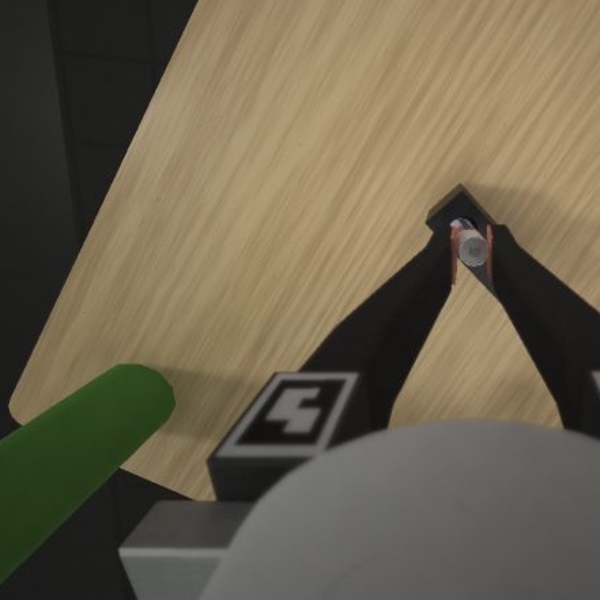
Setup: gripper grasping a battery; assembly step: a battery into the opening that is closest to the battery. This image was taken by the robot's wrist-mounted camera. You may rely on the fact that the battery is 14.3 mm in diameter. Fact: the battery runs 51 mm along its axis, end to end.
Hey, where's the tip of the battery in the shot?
(460, 229)
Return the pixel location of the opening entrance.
(463, 229)
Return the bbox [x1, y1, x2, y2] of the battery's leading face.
[448, 218, 471, 241]
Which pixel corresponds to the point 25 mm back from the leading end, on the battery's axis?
(466, 239)
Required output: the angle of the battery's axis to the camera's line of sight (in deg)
13.3
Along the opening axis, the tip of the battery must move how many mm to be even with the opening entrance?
Hard to tell at this size: roughly 0 to 6 mm. A closer look would settle it.
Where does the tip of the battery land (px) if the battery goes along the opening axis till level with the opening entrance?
(460, 229)
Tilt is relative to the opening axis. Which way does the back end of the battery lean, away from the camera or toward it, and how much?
Toward the camera, 3.5 degrees.
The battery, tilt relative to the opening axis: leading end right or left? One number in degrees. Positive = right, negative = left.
-6.3
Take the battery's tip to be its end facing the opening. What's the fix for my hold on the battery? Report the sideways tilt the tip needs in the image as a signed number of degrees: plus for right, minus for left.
6.3°
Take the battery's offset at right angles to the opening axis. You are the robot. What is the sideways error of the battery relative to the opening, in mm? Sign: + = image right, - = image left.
-2.0 mm
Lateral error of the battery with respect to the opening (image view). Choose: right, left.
Left
